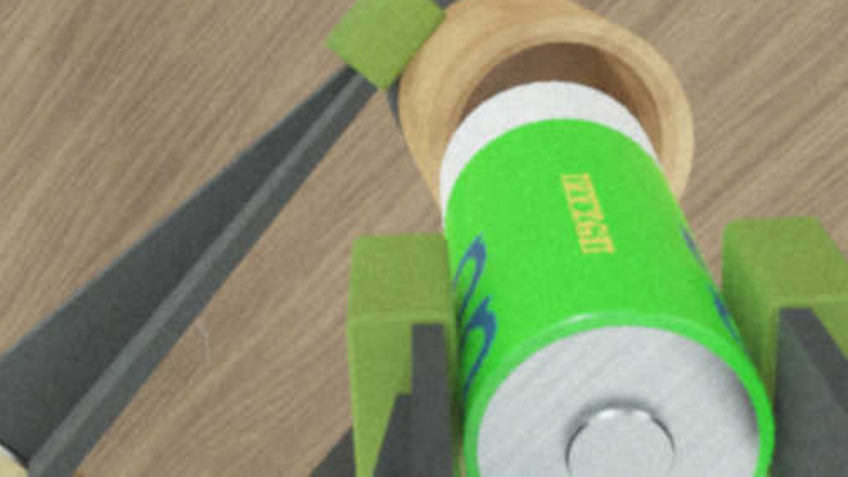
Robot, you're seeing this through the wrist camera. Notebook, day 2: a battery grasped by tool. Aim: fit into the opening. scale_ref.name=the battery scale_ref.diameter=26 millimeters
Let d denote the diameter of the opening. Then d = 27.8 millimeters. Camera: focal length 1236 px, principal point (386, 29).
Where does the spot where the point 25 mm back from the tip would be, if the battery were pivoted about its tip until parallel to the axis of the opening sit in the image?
(606, 248)
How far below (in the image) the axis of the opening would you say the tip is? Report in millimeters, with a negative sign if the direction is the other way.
1.4
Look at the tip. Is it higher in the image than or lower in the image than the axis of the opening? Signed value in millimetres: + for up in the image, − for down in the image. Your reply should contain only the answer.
-1.4
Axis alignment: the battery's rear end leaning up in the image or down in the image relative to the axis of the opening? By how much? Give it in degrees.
10° down
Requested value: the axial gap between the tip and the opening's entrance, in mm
9.0
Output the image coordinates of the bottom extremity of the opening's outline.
(560, 253)
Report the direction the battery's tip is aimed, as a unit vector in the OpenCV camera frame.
[0.01, -0.33, 0.94]
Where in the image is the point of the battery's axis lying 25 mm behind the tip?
(576, 289)
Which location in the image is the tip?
(547, 180)
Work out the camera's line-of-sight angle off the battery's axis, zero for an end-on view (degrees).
27
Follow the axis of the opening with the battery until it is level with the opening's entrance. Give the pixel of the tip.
(530, 161)
